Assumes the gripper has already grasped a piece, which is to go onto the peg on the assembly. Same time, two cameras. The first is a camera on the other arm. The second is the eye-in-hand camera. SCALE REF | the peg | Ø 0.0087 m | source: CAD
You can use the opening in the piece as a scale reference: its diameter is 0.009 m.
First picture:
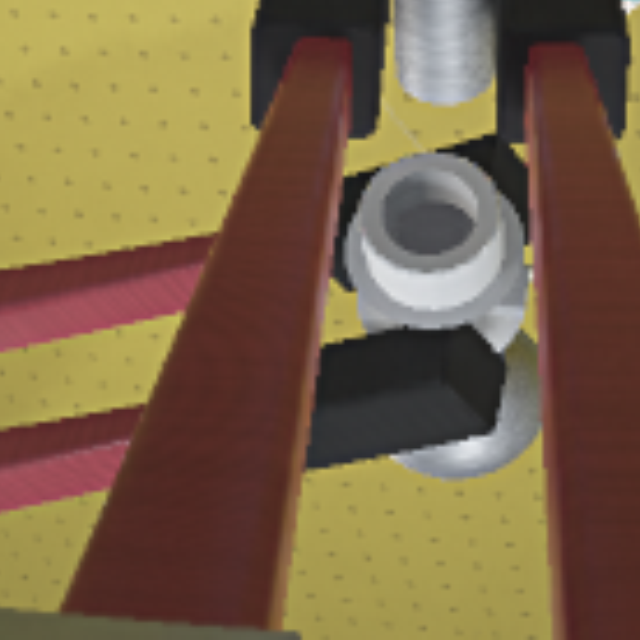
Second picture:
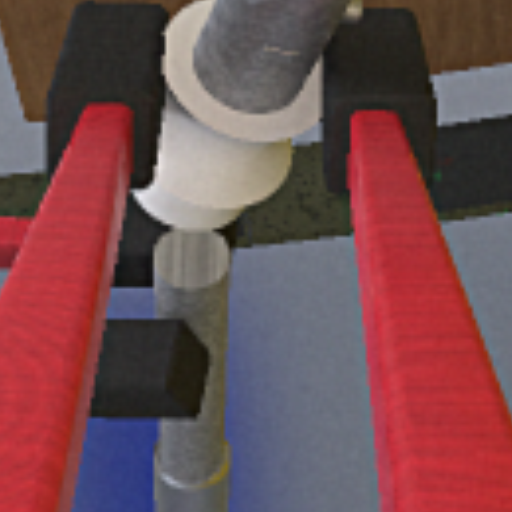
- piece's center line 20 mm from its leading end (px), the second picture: (244, 72)
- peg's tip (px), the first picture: (446, 68)
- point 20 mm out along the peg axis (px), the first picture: (452, 216)
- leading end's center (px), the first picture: (429, 212)
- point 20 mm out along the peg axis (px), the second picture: (191, 159)
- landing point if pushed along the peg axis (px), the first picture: (421, 68)
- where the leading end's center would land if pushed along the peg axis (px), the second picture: (188, 272)
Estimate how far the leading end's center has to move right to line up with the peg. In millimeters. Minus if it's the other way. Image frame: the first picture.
+2.1
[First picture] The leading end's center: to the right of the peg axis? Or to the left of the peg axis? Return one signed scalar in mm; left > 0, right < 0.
+2.1
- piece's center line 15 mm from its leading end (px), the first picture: (438, 273)
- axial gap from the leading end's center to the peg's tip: 19.4 mm
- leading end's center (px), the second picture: (188, 178)
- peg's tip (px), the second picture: (191, 257)
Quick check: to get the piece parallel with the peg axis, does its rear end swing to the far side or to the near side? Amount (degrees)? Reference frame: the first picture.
16 deg to the near side
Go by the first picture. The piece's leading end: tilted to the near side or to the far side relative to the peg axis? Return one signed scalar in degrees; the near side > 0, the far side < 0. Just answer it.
+16
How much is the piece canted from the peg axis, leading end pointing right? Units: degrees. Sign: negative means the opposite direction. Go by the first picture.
-2
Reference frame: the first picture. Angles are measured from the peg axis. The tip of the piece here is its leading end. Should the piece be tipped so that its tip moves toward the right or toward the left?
Its tip should move toward the right.
